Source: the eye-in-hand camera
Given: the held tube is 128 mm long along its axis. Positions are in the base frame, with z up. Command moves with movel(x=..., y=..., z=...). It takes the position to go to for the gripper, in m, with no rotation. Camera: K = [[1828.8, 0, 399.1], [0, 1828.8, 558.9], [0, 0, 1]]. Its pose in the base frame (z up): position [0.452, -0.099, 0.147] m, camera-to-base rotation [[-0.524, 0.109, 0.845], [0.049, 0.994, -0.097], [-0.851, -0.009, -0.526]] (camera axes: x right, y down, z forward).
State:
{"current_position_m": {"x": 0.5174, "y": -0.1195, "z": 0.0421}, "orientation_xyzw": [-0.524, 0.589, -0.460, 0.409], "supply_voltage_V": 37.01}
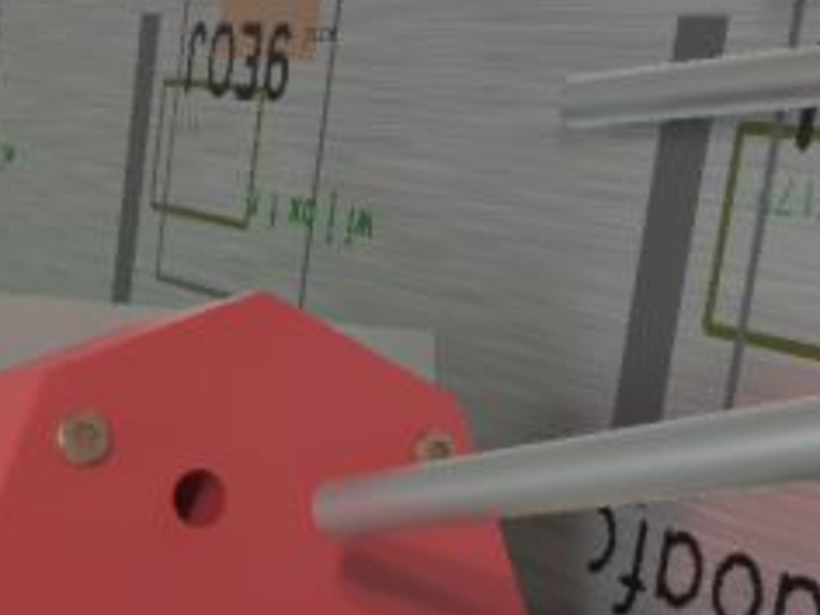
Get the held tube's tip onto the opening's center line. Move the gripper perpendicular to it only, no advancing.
movel(x=0.5173, y=-0.1207, z=0.0487)
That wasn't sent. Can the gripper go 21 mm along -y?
movel(x=0.5174, y=-0.1405, z=0.0421)
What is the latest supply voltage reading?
37.01 V
